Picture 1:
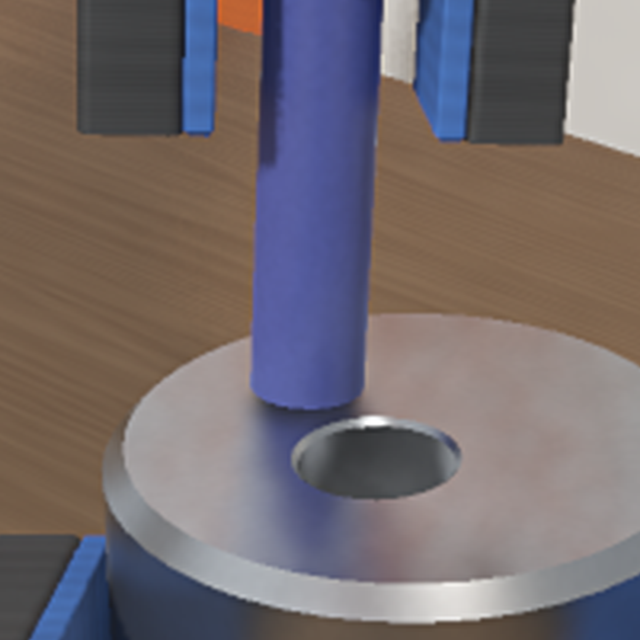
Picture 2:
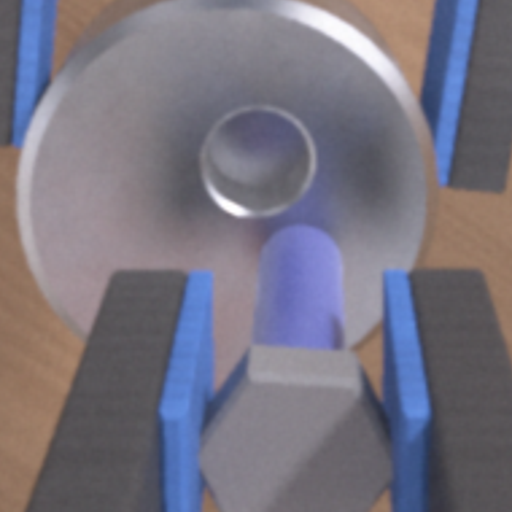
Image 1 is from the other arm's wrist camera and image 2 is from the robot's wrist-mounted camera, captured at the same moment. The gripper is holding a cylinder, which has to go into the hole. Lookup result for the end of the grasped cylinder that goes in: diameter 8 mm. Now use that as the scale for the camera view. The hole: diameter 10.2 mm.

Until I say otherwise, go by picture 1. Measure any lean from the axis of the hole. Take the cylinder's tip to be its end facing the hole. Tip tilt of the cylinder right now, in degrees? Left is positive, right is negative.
+3°
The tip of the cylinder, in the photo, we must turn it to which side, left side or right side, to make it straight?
right
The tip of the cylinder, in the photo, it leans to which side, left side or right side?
left
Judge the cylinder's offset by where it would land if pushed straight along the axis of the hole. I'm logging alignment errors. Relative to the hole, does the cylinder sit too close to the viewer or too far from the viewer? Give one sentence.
It sits too far from the viewer.
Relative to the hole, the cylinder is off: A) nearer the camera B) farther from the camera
B
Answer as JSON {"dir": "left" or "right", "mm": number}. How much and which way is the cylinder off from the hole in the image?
{"dir": "left", "mm": 4.6}
